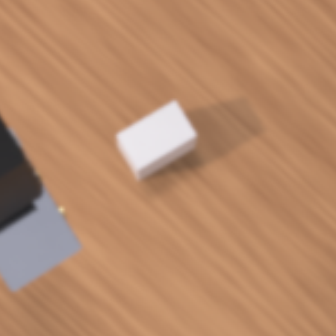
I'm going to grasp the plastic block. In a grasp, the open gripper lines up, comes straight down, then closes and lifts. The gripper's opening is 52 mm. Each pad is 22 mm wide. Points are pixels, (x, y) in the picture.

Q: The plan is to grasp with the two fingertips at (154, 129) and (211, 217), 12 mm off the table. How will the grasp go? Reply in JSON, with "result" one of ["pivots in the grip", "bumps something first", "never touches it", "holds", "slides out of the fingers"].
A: {"result": "bumps something first"}
